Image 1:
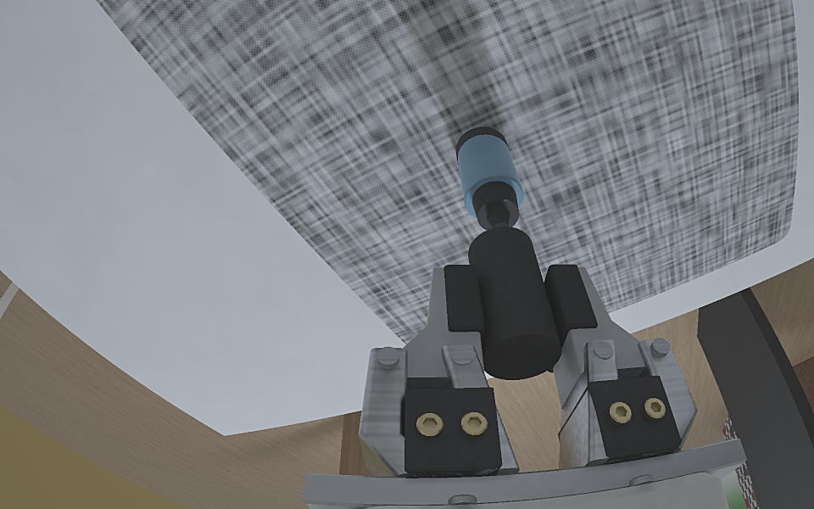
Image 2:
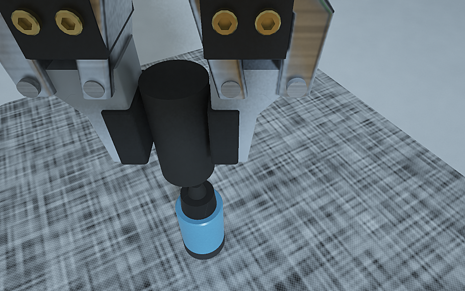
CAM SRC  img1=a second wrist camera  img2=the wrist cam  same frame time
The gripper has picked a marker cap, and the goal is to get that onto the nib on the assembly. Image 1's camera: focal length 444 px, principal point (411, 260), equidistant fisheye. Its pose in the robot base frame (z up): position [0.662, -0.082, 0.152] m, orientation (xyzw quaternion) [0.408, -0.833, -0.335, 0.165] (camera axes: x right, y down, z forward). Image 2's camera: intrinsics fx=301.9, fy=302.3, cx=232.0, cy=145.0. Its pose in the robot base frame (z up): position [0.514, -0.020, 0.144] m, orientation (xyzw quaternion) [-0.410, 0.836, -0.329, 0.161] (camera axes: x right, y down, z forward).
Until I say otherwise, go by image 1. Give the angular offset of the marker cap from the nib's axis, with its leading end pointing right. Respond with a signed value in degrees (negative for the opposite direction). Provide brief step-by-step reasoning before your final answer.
Leading end at (500, 251)
30 mm back along its center line: (517, 334)
If it were straight, that would be at (517, 335)
The difference has a component of 0.4 px right
At about 4.08 px/mm, that's 0.4 / 4.08 = 0.1 mm
Its back end leans asin(0.1 / 30) = 0° that way
Final answer: 0
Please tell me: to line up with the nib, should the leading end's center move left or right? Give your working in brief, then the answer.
Leading end at (500, 251), nib at (501, 228)
Gap along the axis ≈ 10.6 mm
Pushed straight on, it lands at (495, 228)
Its miss has a component of 5.5 px left
Scale that way ≈ 3.23 px/mm
Offset = 5.5 / 3.23 = 1.7 mm
Final answer: right
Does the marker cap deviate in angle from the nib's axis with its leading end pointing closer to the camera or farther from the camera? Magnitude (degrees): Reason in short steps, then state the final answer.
Leading end at (500, 251)
30 mm back along its center line: (517, 334)
If it were straight, that would be at (517, 335)
The difference has a component of 0.8 px closer to the camera
At about 2.35 px/mm, that's 0.8 / 2.35 = 0.3 mm
Its back end leans asin(0.3 / 30) = 1° that way, so its leading end points farther from the camera
Final answer: 1° farther
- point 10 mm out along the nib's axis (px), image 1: (506, 250)
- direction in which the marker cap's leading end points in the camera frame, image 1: [0.00, -0.68, 0.73]
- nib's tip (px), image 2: (195, 183)
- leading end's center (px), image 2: (188, 166)
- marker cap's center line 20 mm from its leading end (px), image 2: (181, 125)
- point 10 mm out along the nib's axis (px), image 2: (193, 166)
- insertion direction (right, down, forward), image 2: [0.00, 0.68, 0.73]
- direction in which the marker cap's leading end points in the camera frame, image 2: [0.00, 0.69, 0.72]
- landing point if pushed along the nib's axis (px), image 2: (191, 183)
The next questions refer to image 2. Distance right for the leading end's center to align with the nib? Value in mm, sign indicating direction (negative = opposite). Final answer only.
1.7
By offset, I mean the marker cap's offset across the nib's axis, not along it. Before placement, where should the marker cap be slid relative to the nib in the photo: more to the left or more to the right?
It should be slid more to the right.
